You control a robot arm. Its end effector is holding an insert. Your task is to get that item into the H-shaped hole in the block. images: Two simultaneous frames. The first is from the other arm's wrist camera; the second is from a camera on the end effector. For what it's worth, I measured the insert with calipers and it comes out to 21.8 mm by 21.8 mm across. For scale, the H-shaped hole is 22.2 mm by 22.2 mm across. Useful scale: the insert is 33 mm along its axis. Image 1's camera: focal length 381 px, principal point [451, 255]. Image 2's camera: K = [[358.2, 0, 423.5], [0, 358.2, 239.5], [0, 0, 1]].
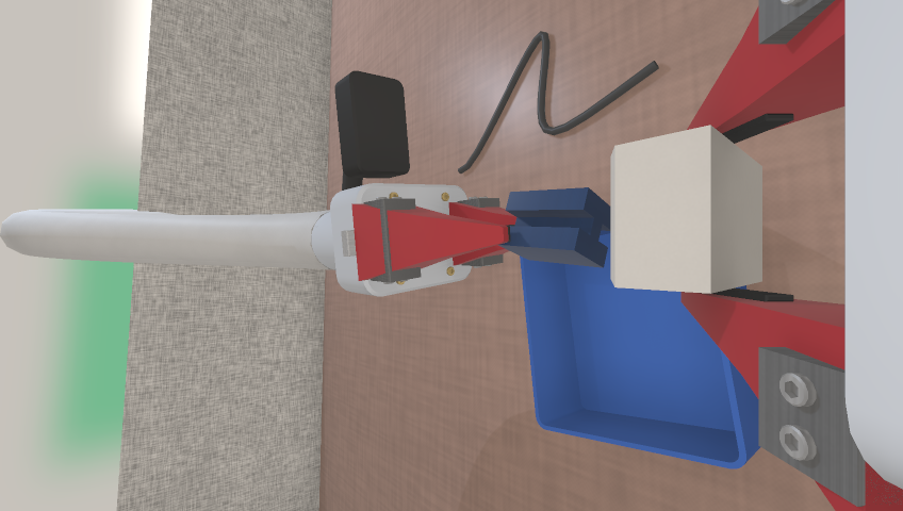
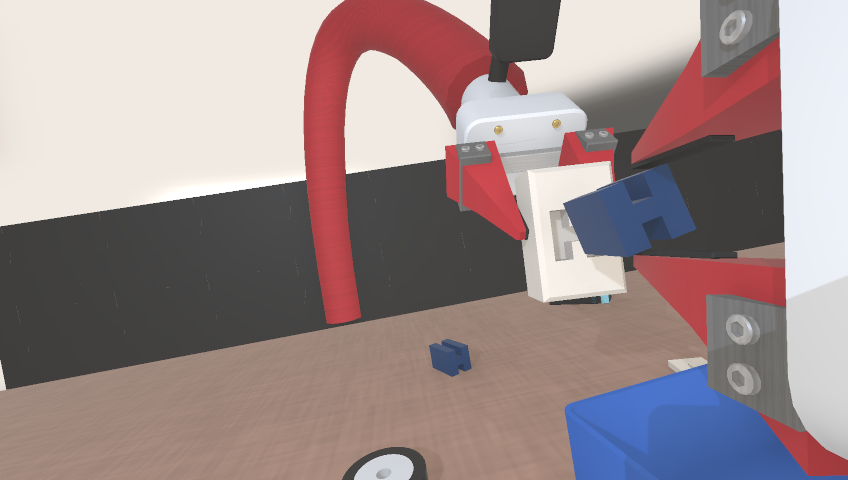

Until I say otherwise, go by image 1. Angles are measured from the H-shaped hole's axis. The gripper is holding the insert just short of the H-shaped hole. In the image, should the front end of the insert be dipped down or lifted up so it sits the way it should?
up
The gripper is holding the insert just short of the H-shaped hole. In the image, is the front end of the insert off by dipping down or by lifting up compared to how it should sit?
down
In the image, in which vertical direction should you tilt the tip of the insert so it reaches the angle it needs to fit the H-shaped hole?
Up
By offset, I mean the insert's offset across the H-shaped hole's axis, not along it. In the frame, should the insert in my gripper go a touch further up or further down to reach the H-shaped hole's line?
up
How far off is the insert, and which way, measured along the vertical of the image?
2.0 mm toward the bottom
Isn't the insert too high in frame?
No
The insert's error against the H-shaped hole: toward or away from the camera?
Toward
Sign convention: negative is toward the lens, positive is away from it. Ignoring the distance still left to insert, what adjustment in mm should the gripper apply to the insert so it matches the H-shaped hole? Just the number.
5.4
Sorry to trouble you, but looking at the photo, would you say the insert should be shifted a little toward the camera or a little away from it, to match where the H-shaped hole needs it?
away
